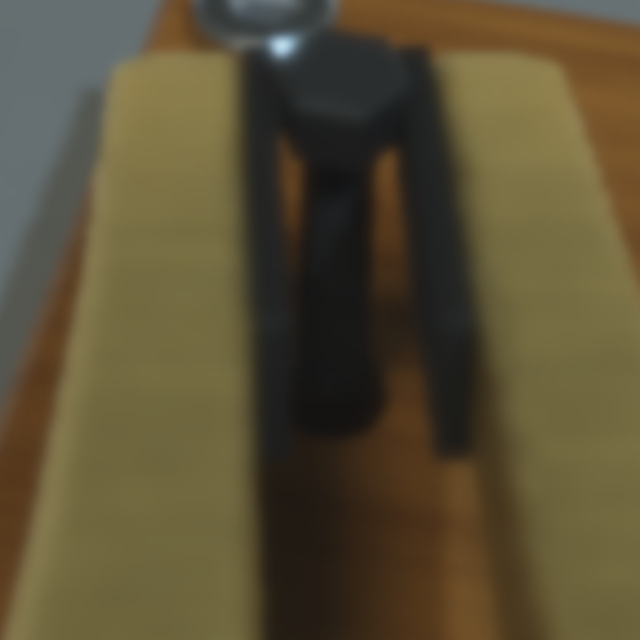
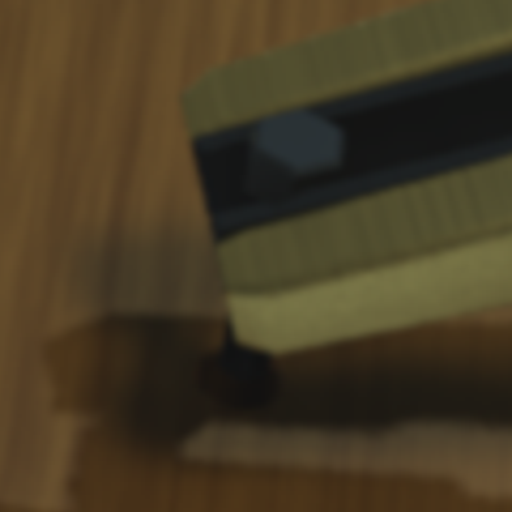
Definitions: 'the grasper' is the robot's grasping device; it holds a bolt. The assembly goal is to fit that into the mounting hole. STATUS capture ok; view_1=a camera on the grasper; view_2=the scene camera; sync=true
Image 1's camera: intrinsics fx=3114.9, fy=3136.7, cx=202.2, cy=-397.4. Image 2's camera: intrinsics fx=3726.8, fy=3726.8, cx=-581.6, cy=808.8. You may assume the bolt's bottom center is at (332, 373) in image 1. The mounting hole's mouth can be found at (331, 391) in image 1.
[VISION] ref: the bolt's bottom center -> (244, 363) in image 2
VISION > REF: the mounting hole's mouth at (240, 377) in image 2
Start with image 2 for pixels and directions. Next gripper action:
It's lined up and straight, so slide it straight in.
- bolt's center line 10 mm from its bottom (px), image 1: (338, 196)
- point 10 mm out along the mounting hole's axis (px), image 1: (337, 216)
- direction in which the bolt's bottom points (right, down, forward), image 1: [0.00, 0.83, 0.56]
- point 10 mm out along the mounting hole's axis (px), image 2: (272, 247)
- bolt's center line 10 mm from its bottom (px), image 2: (276, 232)
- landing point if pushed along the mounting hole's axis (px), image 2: (240, 377)
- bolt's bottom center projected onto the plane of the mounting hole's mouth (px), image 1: (331, 392)
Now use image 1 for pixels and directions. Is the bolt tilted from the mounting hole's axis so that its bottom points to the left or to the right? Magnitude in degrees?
0°
